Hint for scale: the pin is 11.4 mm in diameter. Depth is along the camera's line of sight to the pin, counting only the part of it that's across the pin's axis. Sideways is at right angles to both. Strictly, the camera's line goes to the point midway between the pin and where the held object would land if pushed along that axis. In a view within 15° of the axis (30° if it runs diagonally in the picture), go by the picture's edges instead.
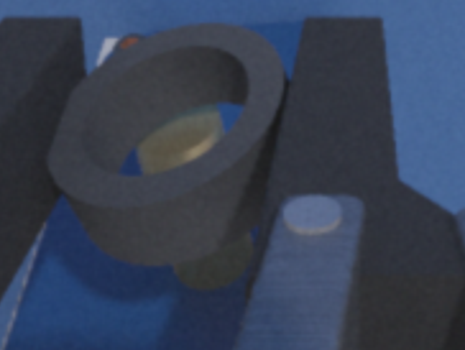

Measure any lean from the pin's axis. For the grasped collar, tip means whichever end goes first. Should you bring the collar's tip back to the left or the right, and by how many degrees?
The left, 8°

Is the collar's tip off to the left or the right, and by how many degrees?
The right, 8°

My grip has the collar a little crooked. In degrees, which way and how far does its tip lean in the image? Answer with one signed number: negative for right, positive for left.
-8°

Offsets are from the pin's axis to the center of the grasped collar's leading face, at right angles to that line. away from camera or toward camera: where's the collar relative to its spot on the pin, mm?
toward camera, 11.6 mm

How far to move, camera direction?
11.6 mm away from the camera.

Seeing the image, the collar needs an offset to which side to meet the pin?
The left
